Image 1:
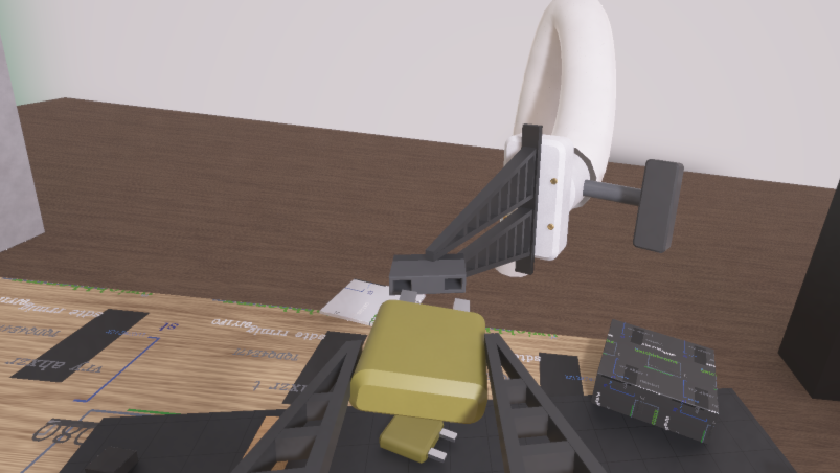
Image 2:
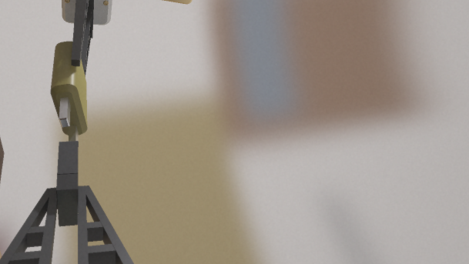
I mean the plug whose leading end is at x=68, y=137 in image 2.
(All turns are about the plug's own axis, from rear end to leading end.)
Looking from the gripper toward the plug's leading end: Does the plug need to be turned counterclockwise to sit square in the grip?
Yes
